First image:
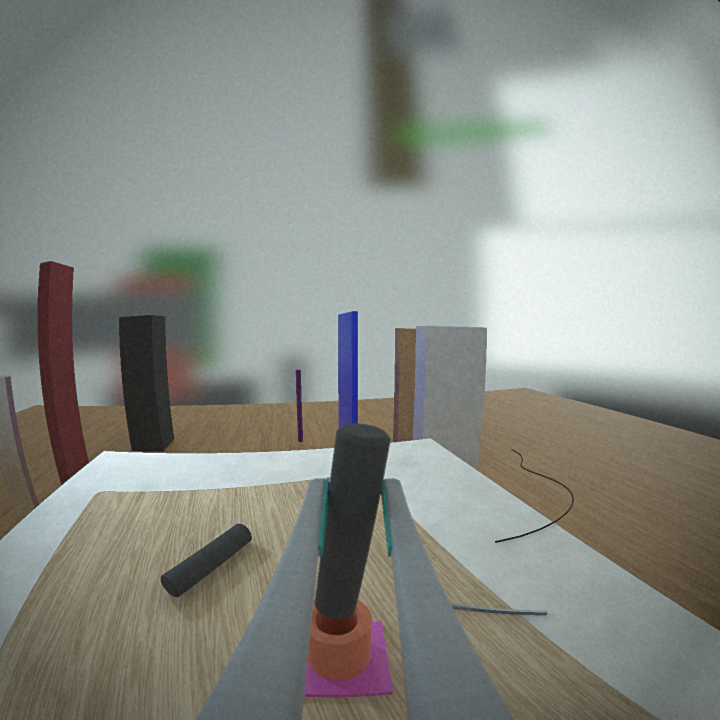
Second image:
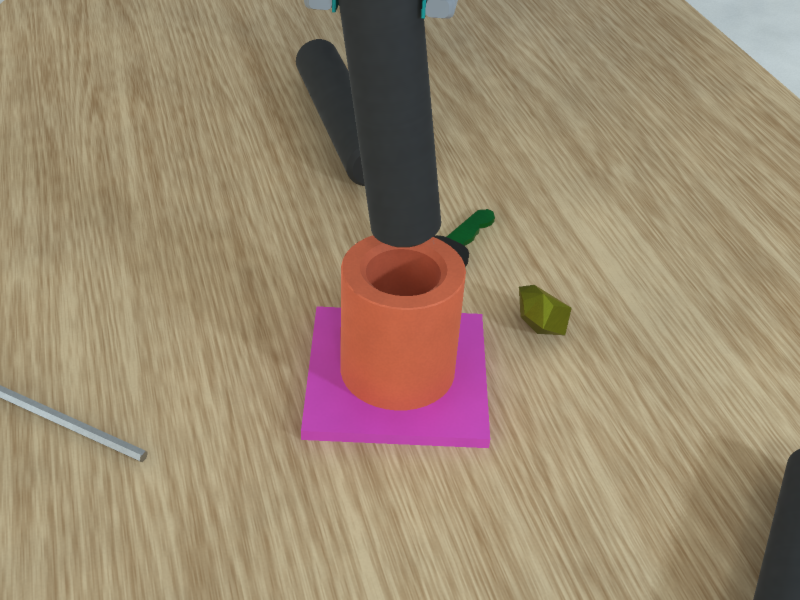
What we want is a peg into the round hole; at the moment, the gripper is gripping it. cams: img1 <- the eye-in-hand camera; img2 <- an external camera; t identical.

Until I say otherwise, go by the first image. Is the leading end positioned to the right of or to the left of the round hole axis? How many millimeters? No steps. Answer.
left, 0.3 mm
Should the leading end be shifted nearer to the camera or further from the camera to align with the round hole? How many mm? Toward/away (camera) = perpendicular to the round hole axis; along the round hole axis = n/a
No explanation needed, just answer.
further, 2.0 mm
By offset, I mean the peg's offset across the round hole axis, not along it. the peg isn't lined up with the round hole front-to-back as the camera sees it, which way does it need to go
back, away from the camera
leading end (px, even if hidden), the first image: (335, 606)
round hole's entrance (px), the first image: (336, 617)
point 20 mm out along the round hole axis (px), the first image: (335, 593)
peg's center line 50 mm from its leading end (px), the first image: (348, 531)
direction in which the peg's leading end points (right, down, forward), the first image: [-0.14, 0.98, 0.11]
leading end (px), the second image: (406, 230)
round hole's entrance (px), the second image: (403, 267)
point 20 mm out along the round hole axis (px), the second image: (406, 212)
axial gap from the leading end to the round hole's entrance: 12.3 mm
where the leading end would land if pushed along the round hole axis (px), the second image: (404, 263)
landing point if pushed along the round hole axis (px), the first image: (335, 620)
